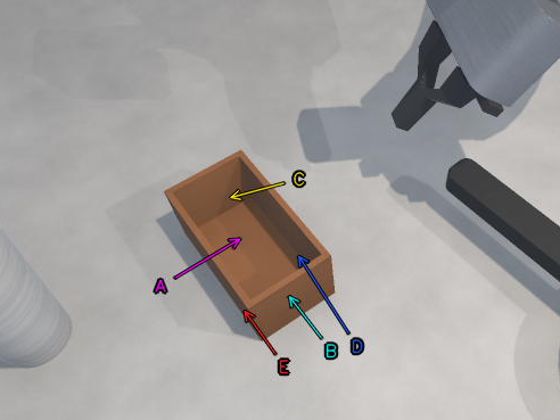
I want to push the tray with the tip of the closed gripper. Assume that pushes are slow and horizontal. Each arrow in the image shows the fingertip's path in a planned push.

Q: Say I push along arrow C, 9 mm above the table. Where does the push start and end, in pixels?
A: From (283, 183) to (231, 197)

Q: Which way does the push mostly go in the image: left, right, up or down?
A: left

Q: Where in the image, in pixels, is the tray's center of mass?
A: (252, 246)

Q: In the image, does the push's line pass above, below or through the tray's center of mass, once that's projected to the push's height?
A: Above it

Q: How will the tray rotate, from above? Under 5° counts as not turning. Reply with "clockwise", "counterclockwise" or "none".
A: counterclockwise
